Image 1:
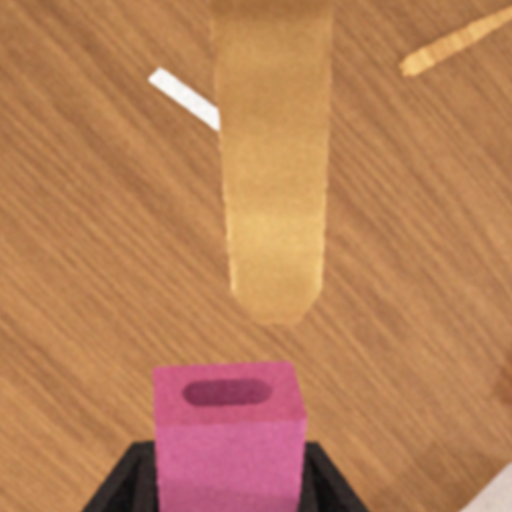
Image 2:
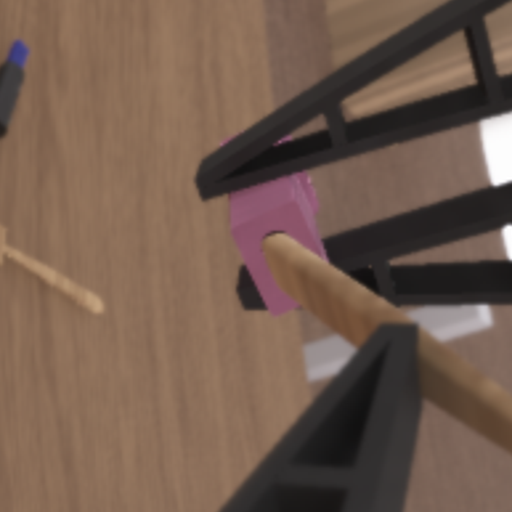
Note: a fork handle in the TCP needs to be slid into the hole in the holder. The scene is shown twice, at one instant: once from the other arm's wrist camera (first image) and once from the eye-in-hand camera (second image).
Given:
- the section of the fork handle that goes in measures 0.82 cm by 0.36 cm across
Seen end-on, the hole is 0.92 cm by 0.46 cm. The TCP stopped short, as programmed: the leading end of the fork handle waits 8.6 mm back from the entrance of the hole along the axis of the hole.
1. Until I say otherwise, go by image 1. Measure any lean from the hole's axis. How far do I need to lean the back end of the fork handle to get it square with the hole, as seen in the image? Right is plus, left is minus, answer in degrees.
3°
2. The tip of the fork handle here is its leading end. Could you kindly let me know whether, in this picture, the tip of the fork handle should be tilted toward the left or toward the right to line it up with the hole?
The tip should be tilted toward the left.
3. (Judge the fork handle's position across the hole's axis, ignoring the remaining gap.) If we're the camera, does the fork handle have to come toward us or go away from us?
toward us
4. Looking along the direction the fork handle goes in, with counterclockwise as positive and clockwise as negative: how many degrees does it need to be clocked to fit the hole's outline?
7°
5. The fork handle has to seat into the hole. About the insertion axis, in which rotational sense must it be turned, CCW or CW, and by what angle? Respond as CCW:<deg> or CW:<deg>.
CCW:7
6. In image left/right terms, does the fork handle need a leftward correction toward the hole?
Yes
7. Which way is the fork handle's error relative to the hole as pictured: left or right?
Right
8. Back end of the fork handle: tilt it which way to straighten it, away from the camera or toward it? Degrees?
Away from the camera, 19°
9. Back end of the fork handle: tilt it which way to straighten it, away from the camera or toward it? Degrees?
Away from the camera, 19°
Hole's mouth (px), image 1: [227, 392]
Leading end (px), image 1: [276, 315]
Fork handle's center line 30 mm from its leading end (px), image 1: [271, 36]
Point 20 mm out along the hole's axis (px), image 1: [229, 208]
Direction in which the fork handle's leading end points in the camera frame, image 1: [0.06, 0.57, 0.82]
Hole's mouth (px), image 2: [283, 259]
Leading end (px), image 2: [271, 253]
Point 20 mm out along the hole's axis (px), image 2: [295, 318]
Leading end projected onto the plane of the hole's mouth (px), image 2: [268, 232]
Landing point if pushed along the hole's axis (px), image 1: [272, 388]
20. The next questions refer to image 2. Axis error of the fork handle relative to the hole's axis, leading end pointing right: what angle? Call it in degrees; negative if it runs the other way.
-19
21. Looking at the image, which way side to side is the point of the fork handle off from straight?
Left
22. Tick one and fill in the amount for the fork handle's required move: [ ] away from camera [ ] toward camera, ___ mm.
Away from camera, 4 mm
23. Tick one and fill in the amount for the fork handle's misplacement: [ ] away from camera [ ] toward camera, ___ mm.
Toward camera, 4 mm
